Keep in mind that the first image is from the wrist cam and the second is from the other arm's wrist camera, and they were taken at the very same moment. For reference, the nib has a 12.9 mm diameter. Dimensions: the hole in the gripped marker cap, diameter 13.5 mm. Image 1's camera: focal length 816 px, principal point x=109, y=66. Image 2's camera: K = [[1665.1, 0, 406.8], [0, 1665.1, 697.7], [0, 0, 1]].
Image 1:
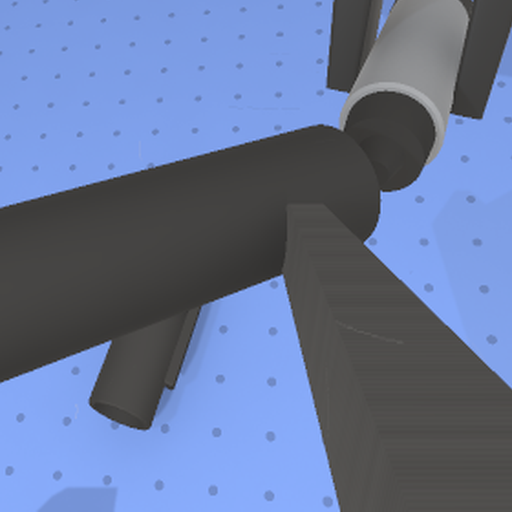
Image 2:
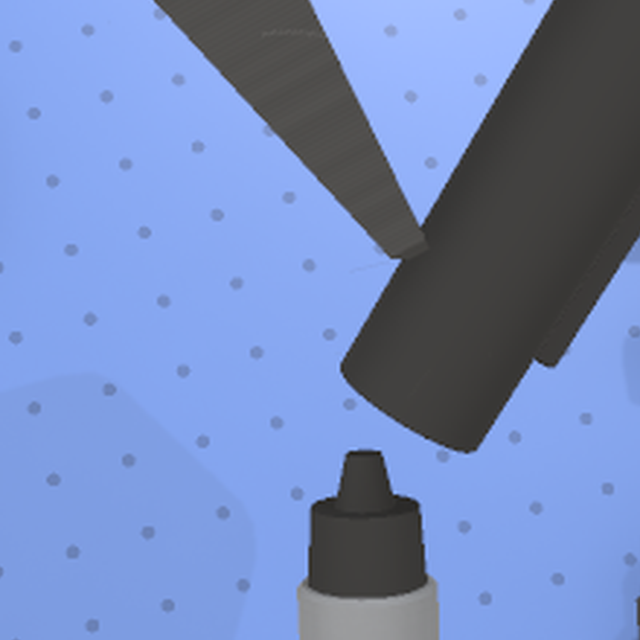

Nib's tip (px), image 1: x=374, y=173
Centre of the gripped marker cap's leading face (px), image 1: x=331, y=185
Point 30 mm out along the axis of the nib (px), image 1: x=325, y=307
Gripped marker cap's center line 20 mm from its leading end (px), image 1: x=215, y=223
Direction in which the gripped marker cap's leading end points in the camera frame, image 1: [0.85, -0.15, 0.51]
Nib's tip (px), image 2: x=363, y=453
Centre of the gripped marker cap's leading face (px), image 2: x=408, y=409
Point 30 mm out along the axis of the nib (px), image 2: x=355, y=151
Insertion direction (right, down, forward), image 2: [0.02, 0.94, 0.34]
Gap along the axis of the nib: 4.4 mm
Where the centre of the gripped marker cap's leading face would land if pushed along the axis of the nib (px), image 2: x=408, y=451
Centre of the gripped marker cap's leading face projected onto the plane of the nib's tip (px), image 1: x=338, y=170

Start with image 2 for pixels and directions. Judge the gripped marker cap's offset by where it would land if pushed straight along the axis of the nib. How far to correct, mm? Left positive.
4.7 mm

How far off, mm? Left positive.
-4.7 mm

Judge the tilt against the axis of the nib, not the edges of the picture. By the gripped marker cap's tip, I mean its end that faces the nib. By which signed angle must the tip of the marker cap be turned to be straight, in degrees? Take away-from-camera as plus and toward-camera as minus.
-4°

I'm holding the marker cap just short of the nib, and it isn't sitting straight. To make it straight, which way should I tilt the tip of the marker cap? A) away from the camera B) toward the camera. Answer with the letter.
B

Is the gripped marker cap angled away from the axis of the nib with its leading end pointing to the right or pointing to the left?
Left

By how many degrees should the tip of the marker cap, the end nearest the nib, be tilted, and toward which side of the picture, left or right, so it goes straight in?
32° to the right
